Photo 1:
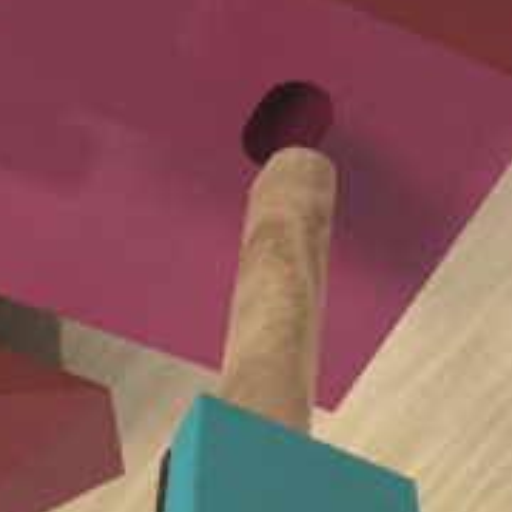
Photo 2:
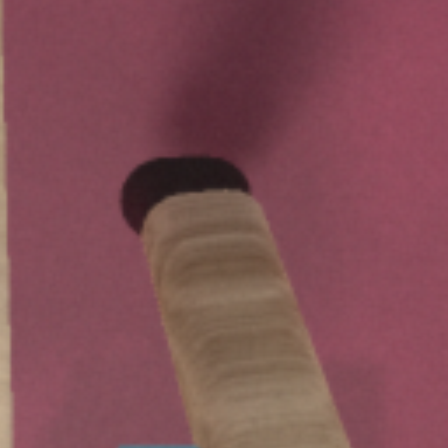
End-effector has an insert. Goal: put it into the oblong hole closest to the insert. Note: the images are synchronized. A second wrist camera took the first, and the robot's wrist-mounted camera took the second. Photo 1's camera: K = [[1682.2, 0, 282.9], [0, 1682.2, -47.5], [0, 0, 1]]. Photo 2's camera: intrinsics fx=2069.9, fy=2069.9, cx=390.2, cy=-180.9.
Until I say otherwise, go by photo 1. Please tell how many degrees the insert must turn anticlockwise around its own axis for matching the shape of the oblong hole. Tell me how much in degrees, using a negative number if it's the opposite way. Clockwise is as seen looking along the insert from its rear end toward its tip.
-1

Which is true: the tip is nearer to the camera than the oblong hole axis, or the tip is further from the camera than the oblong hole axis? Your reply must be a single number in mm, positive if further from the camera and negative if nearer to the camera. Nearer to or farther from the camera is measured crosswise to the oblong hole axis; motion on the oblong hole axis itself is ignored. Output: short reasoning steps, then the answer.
Photo 1: tip at (293, 181), oblong hole at (288, 126)
Photo 2: tip at (202, 225), oblong hole at (186, 199)
Let g be the gap along the axis, d the offset away from photo 1's camera, and s the offset to the right in photo 1
s ≈ 0.0 mm
In photo 1 it looks 5.9 mm out along the axis: 0.57 g + 0.82 d = 5.9
In photo 2 it looks 2.3 mm out along the axis: 0.41 g - 0.5 d - 0.76 s = 2.3
Solving: g = 7.8 mm, d = 1.8 mm
So: 1.8

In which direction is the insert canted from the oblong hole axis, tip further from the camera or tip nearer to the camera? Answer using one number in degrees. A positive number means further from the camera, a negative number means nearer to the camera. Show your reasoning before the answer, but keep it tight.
Tip at (293, 181)
30 mm back along its center line: (265, 399)
If it were straight, that would be at (313, 378)
The difference has a component of 20.0 px further from the camera
At about 8.17 px/mm, that's 20.0 / 8.17 = 2.4 mm
Its rear end leans asin(2.4 / 30) = 5° that way, so its tip points nearer to the camera
So: -5

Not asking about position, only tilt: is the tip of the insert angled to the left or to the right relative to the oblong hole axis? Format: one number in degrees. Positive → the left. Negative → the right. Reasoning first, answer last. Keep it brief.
Tip at (293, 181)
30 mm back along its center line: (265, 399)
If it were straight, that would be at (313, 378)
The difference has a component of 50.7 px to the left
At about 10.91 px/mm, that's 50.7 / 10.91 = 4.6 mm
Its rear end leans asin(4.6 / 30) = 9° that way, so its tip points to the right
So: -9
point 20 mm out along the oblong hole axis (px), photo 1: (299, 240)
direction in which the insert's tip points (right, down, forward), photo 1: [0.09, -0.56, 0.82]
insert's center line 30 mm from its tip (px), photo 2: (264, 424)
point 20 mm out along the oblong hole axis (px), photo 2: (185, 300)
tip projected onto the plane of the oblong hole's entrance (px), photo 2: (202, 190)
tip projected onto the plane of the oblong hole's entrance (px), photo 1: (289, 139)

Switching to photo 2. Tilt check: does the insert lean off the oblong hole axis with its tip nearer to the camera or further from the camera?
nearer

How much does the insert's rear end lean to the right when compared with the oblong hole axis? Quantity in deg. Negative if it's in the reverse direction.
9

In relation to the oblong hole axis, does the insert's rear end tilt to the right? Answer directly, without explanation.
yes
